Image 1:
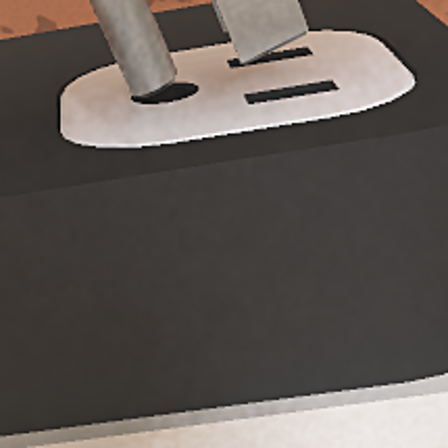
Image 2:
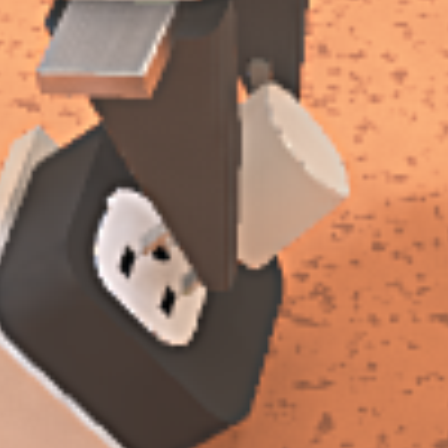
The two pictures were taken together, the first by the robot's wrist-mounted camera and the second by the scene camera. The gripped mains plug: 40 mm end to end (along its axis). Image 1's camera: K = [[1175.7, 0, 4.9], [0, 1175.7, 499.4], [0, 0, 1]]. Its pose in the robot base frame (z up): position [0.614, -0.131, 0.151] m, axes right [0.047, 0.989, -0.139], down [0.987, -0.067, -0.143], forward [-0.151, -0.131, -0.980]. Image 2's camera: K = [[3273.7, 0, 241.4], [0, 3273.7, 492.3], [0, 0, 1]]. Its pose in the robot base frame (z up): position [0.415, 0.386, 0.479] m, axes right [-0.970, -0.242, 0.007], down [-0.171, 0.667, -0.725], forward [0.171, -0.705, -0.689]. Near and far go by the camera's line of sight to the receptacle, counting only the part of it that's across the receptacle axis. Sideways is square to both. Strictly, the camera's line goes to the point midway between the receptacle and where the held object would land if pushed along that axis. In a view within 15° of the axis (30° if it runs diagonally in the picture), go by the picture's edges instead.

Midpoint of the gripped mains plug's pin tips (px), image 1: [213, 59]
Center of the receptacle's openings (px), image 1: [225, 82]
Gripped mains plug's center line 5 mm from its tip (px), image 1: [193, 9]
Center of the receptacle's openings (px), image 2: [152, 266]
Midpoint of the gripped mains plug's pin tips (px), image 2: [161, 256]
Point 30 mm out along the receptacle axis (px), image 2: [257, 202]
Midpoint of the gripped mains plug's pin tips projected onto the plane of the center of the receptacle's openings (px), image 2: [152, 262]
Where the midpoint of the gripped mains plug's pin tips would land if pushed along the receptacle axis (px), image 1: [215, 85]

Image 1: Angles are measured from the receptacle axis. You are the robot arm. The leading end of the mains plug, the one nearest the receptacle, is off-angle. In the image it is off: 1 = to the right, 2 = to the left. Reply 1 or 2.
1

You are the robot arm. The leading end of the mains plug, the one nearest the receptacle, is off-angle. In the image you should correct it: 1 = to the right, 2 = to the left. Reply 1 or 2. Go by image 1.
2

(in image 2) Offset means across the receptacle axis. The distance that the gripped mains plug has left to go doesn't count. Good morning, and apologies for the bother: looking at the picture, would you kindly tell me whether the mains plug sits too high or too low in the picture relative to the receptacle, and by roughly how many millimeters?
Too high, by 0.8 mm

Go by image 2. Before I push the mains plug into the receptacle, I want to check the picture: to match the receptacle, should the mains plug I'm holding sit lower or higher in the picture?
lower

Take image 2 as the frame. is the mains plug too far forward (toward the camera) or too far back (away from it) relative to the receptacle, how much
too far back, 0.8 mm

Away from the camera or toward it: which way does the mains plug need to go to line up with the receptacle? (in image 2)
toward
